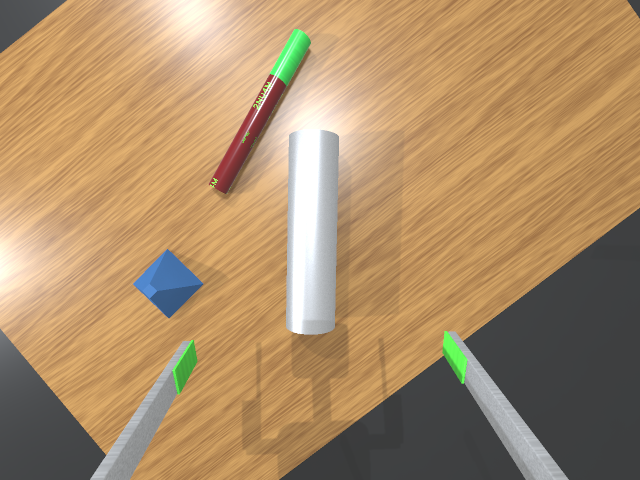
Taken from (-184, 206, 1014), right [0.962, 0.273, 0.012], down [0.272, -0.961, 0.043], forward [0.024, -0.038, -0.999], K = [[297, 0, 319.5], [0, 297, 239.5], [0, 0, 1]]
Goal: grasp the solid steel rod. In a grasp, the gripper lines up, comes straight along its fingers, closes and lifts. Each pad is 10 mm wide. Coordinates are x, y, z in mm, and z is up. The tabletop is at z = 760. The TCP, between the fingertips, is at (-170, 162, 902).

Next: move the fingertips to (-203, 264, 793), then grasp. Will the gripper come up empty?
Yes.

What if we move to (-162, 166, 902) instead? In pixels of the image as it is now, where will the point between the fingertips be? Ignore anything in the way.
(343, 342)

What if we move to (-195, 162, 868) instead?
(270, 305)

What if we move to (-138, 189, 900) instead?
(417, 299)

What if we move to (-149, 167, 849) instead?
(357, 310)

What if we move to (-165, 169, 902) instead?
(339, 332)

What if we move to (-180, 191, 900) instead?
(316, 265)

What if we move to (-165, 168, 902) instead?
(337, 333)

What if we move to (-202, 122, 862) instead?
(239, 373)
